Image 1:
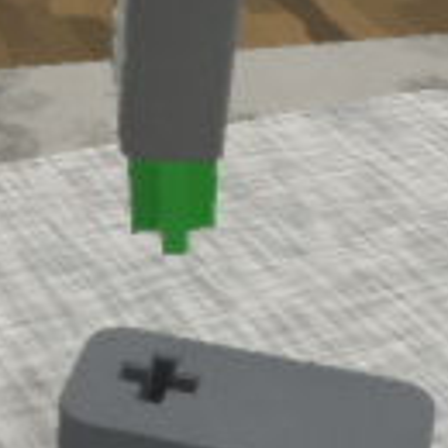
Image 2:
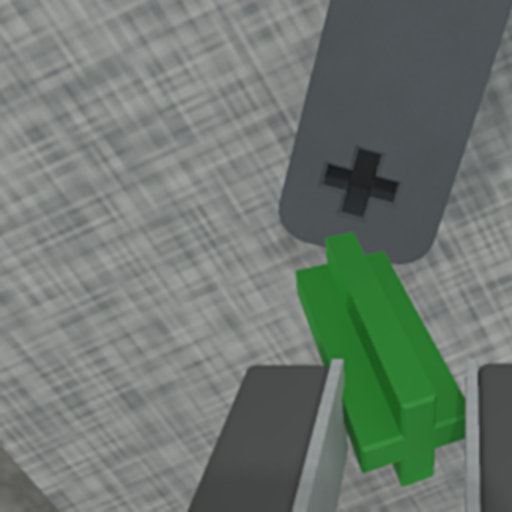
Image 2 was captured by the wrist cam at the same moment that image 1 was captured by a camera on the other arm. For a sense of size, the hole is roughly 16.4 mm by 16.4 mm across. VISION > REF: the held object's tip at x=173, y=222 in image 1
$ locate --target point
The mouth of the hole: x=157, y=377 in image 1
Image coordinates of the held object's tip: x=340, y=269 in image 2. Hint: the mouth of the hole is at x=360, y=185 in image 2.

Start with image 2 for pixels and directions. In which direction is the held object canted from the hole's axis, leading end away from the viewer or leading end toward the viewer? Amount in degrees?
1° toward

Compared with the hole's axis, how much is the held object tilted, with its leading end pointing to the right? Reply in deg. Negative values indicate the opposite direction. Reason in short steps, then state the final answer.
Leading end at x=340, y=269
30 mm back along its center line: x=393, y=386
If it were straight, that would be at x=313, y=379
The difference has a component of 80.2 px to the right
At about 6.89 px/mm, that's 80.2 / 6.89 = 11.6 mm
Its rear end leans asin(11.6 / 30) = 23° that way, so its leading end points to the left
Answer: -23

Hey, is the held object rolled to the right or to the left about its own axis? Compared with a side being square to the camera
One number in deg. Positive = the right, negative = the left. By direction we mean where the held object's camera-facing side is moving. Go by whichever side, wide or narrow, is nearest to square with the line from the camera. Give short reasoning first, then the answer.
Across its leading end, its midline runs from x=298, y=279 to x=380, y=260
Square to the camera, that would run from x=300, y=288 to x=379, y=251
So it's rolled about 17° to the right
Answer: 17

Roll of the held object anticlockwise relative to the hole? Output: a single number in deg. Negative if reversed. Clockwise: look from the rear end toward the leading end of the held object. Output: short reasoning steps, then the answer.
Across its leading end, its midline runs from x=298, y=279 to x=380, y=260
Matched to the hole, that would run from x=299, y=269 to x=379, y=270
So it's rolled about 17° anticlockwise
Answer: 17

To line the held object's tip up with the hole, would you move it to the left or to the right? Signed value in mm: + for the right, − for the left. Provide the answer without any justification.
-0.1

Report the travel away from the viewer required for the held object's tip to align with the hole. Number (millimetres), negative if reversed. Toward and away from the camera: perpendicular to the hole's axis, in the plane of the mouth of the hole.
0.1

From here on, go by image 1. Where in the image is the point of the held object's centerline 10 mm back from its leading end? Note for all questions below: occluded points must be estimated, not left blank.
x=172, y=188

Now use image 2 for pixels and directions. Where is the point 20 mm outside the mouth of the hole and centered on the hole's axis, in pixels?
x=350, y=226

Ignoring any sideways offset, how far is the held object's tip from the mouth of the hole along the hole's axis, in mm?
36.7 mm

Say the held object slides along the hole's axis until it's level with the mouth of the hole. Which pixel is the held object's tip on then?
x=361, y=184

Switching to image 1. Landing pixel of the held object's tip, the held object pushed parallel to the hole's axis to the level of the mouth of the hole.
x=157, y=377
